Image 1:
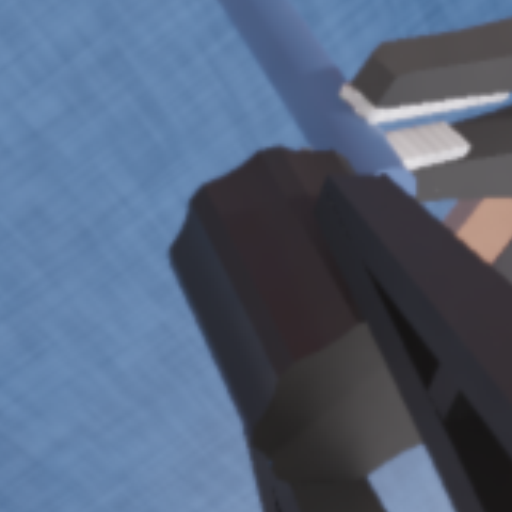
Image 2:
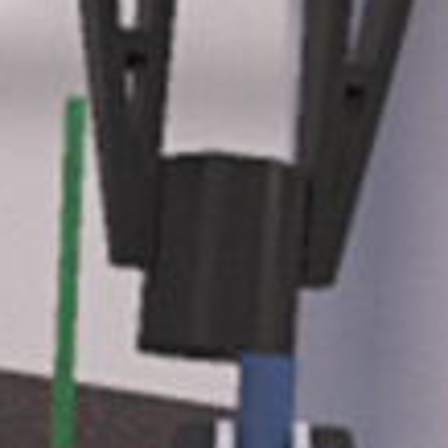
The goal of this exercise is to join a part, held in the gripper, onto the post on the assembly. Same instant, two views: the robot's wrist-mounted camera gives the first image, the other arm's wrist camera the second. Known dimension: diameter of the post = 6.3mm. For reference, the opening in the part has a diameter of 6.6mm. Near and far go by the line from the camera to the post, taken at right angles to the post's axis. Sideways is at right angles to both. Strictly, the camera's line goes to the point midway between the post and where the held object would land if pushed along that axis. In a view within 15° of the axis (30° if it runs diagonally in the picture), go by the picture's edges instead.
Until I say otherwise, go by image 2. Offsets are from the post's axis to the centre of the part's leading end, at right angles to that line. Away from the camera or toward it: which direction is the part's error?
Away from the camera.
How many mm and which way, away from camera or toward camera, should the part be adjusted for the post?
9.1 mm toward the camera.
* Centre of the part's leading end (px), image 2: (214, 358)
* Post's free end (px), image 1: (383, 197)
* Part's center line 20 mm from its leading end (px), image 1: (356, 391)
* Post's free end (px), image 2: (269, 357)
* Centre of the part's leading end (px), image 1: (268, 227)
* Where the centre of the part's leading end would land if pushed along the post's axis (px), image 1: (267, 226)
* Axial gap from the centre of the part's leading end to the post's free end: 0.1 mm
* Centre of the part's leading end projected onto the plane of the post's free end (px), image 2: (214, 359)
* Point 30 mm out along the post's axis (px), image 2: (290, 76)
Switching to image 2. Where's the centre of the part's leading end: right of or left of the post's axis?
Left
